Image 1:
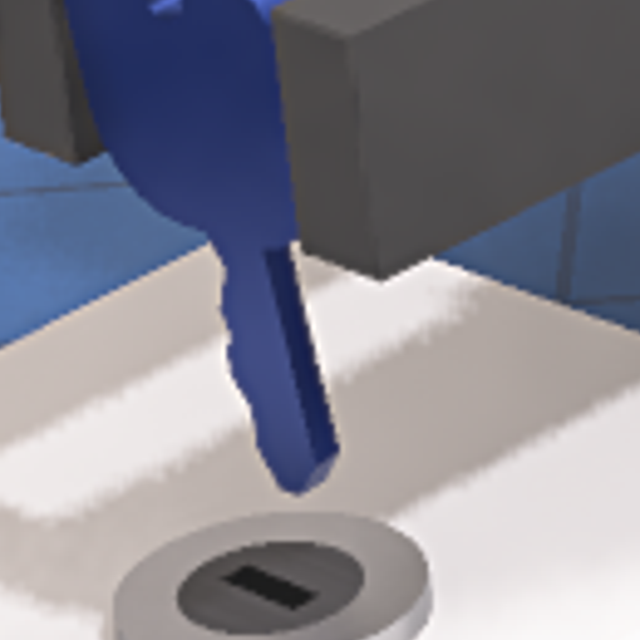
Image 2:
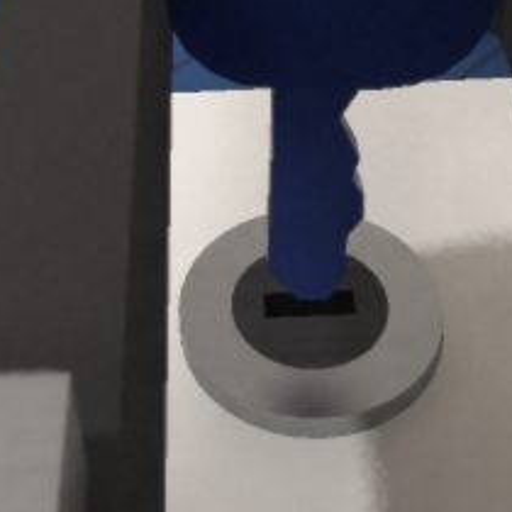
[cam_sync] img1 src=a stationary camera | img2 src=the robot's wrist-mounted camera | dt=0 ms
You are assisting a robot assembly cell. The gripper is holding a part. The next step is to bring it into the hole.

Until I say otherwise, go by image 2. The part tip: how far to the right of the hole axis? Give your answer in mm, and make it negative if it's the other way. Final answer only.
0

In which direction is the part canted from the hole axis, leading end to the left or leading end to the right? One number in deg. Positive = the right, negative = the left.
-3

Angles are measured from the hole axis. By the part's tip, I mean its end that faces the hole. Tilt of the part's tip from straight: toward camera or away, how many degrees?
Toward, 4°

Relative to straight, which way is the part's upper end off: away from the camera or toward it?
Its upper end is off away from the camera.

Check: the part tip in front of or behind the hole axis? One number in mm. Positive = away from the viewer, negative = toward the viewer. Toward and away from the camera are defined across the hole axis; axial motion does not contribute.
-4

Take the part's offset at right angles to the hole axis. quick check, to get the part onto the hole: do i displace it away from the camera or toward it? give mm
away from the camera, 4 mm
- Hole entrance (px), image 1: (270, 587)
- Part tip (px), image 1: (302, 485)
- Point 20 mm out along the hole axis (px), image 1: (233, 336)
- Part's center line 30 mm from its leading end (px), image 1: (209, 108)
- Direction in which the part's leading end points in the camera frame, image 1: [0.22, 0.92, 0.33]
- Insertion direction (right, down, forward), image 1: [0.14, 0.93, 0.35]
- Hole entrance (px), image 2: (309, 304)
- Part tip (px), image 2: (312, 289)
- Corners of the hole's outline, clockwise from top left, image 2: (263, 293), (353, 290), (356, 315), (264, 318)
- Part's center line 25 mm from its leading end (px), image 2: (326, 27)
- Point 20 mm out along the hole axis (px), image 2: (305, 124)
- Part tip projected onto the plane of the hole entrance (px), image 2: (313, 343)
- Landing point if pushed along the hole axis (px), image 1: (313, 564)
